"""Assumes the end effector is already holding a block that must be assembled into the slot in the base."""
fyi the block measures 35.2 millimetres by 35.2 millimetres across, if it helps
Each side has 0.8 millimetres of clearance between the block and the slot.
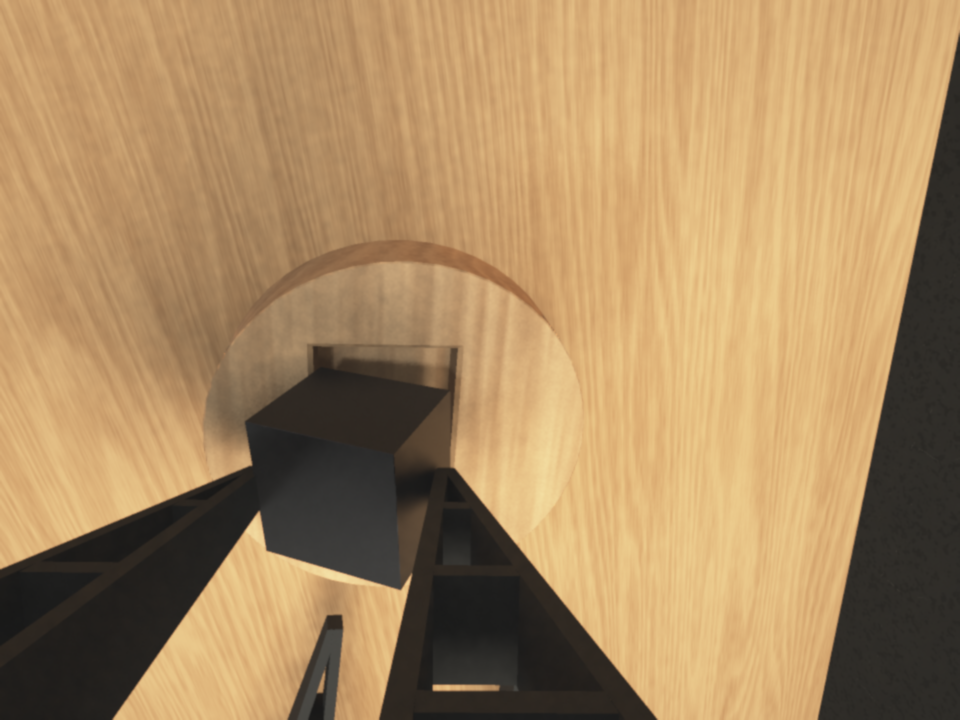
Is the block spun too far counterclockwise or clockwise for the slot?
Counterclockwise

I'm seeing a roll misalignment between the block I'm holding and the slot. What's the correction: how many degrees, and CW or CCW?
4° CW

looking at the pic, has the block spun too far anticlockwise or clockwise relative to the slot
anticlockwise

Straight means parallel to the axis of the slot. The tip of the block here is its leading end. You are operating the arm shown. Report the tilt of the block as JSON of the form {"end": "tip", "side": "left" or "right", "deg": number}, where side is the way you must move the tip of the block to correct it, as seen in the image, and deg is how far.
{"end": "tip", "side": "left", "deg": 28}

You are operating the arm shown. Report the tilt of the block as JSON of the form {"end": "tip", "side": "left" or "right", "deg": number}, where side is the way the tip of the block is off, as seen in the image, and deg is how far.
{"end": "tip", "side": "right", "deg": 28}

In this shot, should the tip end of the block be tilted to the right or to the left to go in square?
It should be tilted to the left.

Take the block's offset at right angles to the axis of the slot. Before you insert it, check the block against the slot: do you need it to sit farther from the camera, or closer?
Closer

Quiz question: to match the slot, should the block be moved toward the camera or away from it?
Toward it

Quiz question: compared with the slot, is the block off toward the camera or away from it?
Away from it
